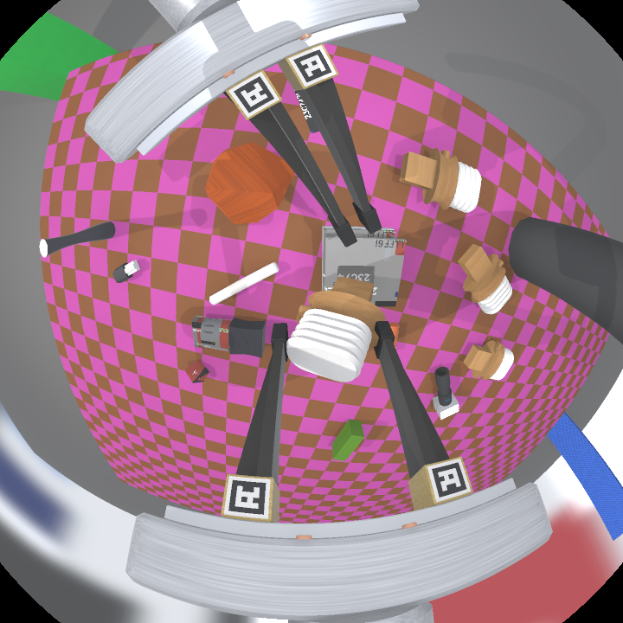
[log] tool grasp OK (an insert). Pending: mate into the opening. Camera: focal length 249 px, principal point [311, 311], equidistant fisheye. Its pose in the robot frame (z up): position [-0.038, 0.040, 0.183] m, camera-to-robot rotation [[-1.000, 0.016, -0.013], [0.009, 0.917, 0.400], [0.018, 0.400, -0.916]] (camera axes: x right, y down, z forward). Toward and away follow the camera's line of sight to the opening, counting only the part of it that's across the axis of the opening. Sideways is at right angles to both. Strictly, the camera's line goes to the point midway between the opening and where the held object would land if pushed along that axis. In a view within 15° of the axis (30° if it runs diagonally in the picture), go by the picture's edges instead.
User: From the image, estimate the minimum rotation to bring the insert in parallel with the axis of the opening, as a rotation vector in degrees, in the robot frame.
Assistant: [11, -24, 4]
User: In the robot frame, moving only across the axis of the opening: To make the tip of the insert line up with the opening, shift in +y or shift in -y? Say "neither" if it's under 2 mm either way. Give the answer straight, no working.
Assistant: -y
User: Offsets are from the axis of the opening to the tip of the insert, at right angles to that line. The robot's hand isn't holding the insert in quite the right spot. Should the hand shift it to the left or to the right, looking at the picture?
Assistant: It should shift it to the right.
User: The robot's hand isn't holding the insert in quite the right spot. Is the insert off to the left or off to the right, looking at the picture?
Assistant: It's off to the left.
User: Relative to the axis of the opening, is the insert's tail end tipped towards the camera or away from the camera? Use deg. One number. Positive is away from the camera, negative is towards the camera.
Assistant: 0
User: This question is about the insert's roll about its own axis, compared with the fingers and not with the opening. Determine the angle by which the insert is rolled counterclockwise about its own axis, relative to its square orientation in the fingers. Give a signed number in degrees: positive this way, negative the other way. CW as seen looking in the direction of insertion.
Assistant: 3
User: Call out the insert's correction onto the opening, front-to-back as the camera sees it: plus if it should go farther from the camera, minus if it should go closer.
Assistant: -1.9 mm
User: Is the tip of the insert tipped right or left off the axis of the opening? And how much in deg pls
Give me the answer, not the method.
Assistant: 27° right
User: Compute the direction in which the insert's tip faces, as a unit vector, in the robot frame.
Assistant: [-0.41, -0.33, -0.85]
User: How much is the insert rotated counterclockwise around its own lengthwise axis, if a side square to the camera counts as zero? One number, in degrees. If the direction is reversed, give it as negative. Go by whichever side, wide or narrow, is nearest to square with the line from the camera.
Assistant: 15
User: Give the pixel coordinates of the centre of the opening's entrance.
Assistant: [356, 275]
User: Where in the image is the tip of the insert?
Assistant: [356, 286]
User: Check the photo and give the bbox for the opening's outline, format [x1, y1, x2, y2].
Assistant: [336, 265, 375, 285]
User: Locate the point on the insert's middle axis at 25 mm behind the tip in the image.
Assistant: [346, 308]
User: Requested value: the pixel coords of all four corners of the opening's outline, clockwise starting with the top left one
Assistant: [337, 265], [375, 266], [373, 285], [336, 285]
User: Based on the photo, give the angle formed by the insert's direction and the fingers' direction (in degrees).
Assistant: 26
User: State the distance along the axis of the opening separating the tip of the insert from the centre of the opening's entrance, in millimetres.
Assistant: 13.1
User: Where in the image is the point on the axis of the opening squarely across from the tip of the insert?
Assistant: [359, 283]
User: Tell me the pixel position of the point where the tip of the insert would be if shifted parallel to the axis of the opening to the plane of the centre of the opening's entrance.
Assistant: [353, 279]
